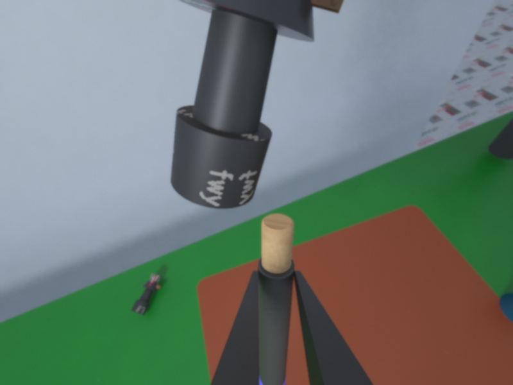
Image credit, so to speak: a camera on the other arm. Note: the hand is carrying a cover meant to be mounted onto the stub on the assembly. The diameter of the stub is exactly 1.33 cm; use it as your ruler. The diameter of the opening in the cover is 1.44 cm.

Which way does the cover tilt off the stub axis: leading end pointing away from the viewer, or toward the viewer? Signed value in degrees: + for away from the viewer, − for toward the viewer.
+4
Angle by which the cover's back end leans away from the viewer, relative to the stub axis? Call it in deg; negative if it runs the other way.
-4
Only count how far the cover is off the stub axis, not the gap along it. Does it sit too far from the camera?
No.
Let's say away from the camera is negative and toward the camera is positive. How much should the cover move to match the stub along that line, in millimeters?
-15.9 mm
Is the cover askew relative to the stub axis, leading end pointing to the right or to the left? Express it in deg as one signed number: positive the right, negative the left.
-15
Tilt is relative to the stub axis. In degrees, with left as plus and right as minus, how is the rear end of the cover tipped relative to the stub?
-15°
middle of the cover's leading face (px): [214, 184]
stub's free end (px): [277, 221]
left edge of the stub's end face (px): [263, 221]
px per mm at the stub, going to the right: 2.4
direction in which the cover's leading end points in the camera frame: [-0.25, 0.83, 0.50]
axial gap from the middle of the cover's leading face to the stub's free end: 25.3 mm
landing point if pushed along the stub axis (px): [221, 249]
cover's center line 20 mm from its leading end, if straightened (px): [206, 115]
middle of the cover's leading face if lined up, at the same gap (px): [279, 163]
